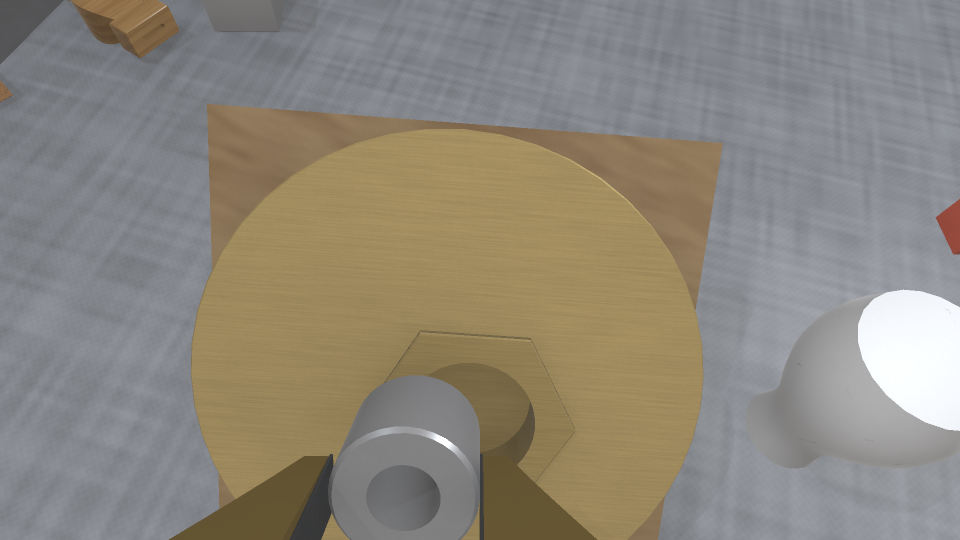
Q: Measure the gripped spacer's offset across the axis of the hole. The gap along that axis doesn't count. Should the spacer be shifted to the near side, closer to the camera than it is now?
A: No
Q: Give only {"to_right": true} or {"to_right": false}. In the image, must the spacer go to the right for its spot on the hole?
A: {"to_right": true}
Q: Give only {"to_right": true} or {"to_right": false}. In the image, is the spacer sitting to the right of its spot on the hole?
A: {"to_right": false}
